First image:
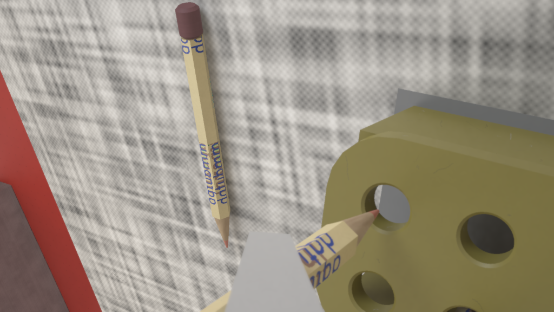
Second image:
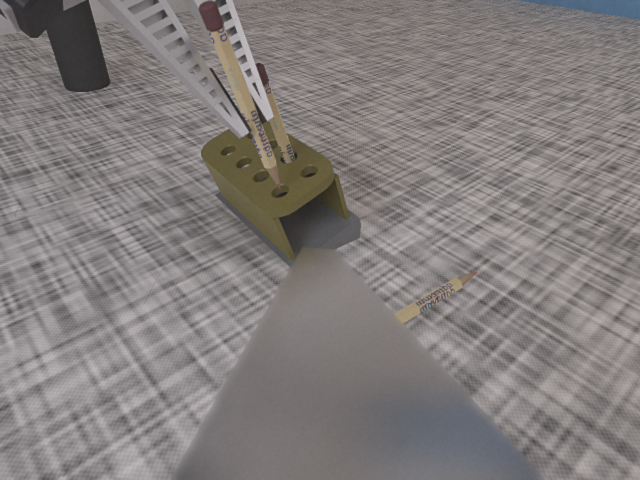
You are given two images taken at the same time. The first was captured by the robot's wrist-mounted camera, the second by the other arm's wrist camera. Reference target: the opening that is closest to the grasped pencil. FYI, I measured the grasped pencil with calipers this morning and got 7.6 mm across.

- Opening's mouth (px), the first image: [385, 209]
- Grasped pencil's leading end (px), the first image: [377, 211]
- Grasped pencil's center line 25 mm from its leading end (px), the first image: [322, 253]
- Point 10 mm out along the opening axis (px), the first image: [366, 223]
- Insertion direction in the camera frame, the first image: [0.53, -0.22, 0.82]
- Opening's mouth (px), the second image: [280, 190]
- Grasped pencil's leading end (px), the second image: [280, 188]
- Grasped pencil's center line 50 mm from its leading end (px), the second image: [249, 112]
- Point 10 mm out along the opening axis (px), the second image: [274, 177]
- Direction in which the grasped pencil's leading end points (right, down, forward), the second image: [0.23, 0.65, 0.72]
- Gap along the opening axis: 2.0 mm
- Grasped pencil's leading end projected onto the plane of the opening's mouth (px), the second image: [281, 191]
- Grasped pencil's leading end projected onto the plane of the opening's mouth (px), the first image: [381, 208]

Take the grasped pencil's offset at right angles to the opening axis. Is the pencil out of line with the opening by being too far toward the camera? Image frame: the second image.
Yes

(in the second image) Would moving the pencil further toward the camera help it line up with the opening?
No
